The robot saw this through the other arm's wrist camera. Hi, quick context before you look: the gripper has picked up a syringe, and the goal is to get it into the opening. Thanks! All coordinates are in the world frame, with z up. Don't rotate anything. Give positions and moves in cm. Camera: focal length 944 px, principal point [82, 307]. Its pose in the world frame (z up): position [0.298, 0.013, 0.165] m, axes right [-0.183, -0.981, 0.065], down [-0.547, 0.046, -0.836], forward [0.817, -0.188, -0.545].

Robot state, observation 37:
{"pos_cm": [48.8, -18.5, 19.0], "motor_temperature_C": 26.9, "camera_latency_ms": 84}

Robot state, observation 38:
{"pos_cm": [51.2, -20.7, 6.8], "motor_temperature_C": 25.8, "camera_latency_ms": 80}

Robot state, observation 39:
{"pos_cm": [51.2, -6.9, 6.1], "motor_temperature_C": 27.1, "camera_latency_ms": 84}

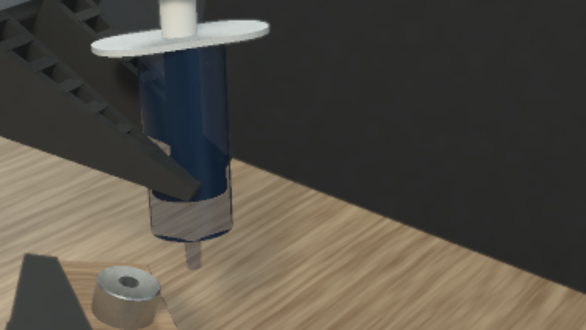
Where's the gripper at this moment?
[51.2, -6.9, 6.1]

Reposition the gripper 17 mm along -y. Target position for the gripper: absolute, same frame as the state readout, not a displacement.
[51.2, -8.6, 6.1]

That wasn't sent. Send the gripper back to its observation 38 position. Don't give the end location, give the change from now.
[0.0, -13.8, 0.7]
